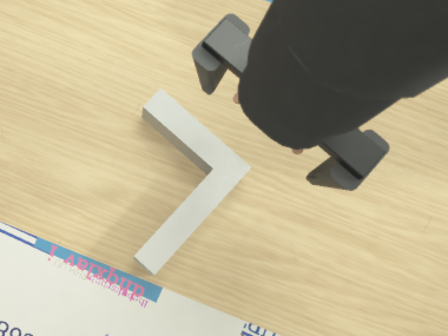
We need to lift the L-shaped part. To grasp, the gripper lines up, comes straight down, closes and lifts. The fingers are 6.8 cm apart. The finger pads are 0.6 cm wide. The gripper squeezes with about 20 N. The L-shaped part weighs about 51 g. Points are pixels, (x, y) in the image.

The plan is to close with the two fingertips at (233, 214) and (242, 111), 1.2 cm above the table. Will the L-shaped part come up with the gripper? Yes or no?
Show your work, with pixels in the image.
Way in: clear.
The fingers overlap it by 1.0 cm from their tips.
They meet a corner or a slope.
That's too steep for friction to hold.
Answer: No
